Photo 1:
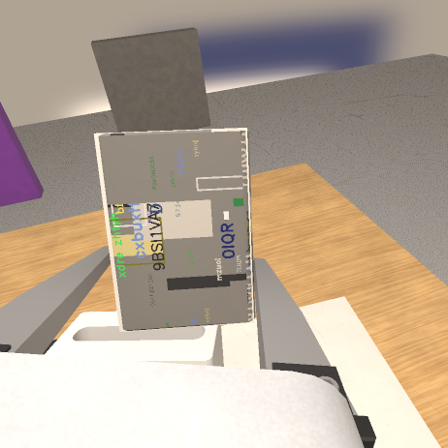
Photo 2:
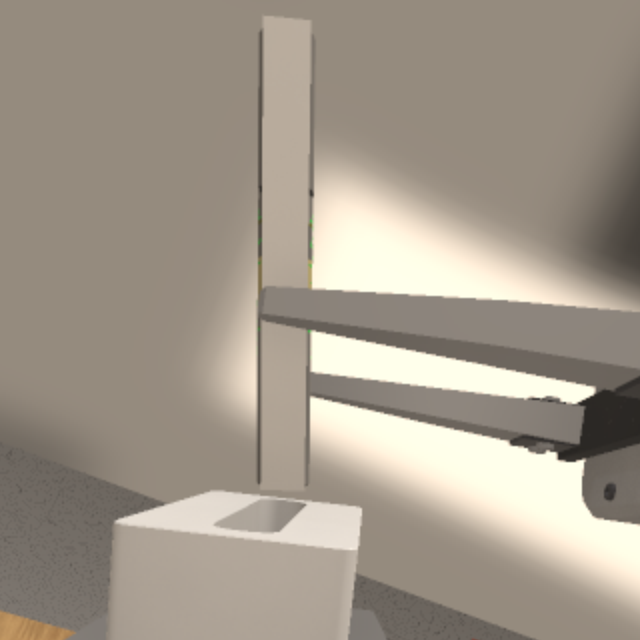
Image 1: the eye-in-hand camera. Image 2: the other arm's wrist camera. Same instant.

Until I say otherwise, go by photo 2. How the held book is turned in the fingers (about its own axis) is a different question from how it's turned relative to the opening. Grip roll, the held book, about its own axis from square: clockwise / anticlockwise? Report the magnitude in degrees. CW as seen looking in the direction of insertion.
3° anticlockwise
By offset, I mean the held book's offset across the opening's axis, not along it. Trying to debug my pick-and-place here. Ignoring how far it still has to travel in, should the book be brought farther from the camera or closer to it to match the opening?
Closer
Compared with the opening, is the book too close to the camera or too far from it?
Too far
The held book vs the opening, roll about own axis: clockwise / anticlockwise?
Anticlockwise
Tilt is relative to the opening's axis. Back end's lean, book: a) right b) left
b
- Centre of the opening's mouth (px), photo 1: (139, 332)
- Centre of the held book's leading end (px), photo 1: (189, 322)
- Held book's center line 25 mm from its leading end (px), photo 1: (185, 273)
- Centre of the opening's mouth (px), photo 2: (268, 512)
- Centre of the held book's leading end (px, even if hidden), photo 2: (284, 481)
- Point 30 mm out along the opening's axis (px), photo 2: (282, 370)
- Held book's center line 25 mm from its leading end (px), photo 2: (285, 379)
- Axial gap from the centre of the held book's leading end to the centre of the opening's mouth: 5 mm
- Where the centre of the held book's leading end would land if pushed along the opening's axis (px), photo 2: (282, 502)
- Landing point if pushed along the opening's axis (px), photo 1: (190, 331)
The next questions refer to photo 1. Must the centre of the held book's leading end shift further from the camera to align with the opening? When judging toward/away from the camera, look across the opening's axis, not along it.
Yes
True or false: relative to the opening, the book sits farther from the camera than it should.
False
